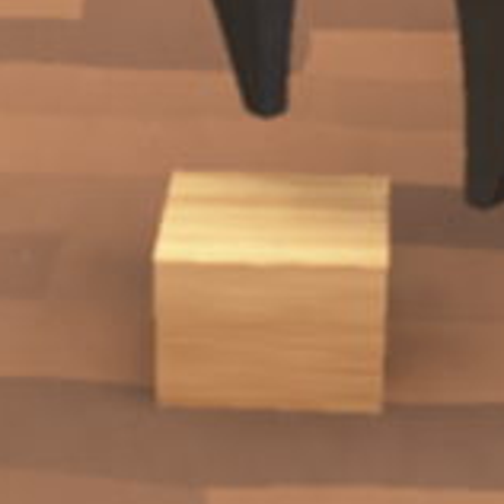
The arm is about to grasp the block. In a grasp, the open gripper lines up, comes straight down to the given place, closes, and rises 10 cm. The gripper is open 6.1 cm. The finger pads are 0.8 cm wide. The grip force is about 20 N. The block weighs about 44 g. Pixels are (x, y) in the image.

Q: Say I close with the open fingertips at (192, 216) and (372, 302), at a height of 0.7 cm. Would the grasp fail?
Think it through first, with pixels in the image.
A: Way in: a finger hits the block at (366, 196).
Answer: Yes
